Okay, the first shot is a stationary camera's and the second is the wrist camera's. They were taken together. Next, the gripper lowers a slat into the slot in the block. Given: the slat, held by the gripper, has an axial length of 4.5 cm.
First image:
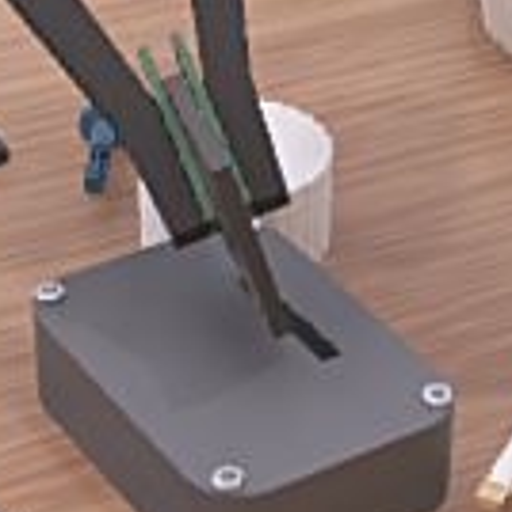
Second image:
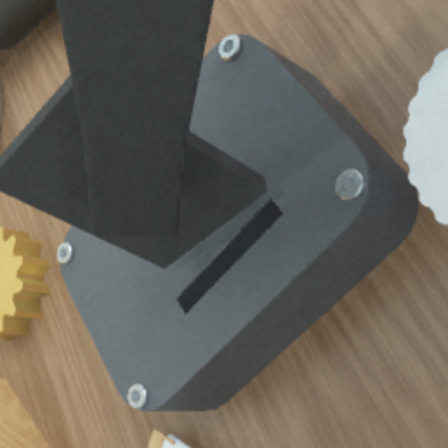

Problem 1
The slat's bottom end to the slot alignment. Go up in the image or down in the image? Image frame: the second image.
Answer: down
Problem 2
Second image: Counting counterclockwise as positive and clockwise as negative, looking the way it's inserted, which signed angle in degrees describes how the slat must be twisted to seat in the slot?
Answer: 14°
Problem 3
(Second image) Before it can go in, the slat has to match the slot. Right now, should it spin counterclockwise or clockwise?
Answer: counterclockwise
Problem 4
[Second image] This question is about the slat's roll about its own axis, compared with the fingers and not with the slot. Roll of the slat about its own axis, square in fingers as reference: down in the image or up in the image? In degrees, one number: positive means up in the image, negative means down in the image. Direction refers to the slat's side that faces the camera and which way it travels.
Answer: 3
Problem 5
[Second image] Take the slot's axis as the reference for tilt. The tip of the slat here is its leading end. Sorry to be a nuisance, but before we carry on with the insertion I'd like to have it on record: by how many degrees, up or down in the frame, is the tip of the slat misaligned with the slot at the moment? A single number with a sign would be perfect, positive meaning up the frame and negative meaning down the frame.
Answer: -10°
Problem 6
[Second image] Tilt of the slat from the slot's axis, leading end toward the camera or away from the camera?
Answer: toward
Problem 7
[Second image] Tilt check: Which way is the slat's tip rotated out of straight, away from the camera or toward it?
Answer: The tip is rotated 15° toward the camera.
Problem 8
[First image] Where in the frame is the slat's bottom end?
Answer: (258, 287)
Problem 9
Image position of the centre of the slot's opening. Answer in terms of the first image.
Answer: (288, 316)
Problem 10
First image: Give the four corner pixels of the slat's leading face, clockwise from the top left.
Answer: (225, 244), (243, 236), (293, 332), (275, 340)
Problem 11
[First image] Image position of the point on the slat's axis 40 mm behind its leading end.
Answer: (202, 139)
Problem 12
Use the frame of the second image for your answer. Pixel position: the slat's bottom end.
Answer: (212, 226)
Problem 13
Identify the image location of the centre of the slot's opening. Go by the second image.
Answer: (226, 258)
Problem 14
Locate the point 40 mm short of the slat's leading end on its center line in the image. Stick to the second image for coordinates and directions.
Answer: (52, 140)
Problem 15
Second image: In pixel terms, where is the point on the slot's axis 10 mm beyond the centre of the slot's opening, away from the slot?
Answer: (196, 251)
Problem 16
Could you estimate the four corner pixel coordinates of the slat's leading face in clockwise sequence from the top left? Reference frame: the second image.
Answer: (164, 255), (265, 177), (268, 191), (165, 269)
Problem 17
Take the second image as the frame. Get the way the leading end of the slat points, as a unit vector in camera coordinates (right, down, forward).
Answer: [0.78, 0.36, 0.51]
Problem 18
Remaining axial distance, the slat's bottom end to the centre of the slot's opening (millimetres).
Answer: 5.9 mm
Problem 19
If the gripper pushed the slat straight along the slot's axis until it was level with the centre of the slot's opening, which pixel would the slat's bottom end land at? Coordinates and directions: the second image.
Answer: (229, 231)
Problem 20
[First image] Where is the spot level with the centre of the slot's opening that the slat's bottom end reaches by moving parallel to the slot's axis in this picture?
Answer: (258, 311)
